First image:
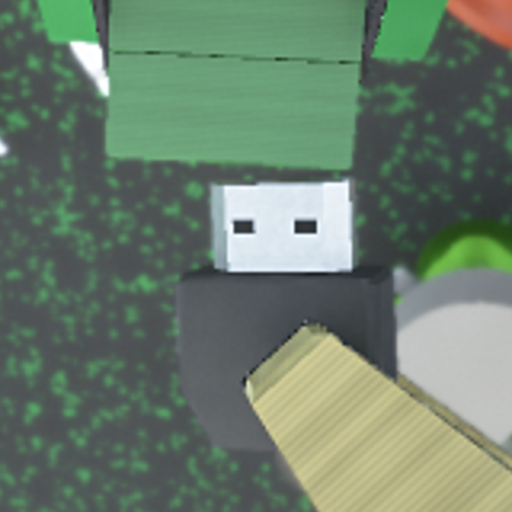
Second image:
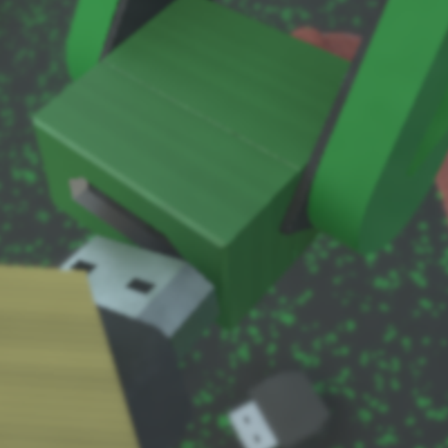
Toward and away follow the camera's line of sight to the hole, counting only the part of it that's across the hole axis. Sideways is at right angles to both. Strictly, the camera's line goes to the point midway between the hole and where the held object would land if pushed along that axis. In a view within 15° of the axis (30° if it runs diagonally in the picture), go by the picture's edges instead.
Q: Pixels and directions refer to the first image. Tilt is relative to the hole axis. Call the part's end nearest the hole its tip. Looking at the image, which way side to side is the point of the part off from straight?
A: Left
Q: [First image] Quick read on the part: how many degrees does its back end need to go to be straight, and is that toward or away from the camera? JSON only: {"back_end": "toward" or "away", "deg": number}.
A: {"back_end": "away", "deg": 11}
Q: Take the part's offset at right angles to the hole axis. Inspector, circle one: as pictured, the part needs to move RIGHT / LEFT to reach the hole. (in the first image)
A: Left
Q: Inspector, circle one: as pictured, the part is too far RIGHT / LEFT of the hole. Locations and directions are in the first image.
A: Right
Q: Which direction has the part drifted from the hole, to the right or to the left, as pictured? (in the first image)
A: It has drifted to the right.
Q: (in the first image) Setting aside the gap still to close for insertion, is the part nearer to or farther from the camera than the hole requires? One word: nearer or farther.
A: nearer
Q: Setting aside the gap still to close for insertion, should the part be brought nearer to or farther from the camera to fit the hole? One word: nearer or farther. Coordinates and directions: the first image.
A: farther
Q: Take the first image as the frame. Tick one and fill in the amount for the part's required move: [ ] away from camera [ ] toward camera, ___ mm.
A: Away from camera, 0.7 mm
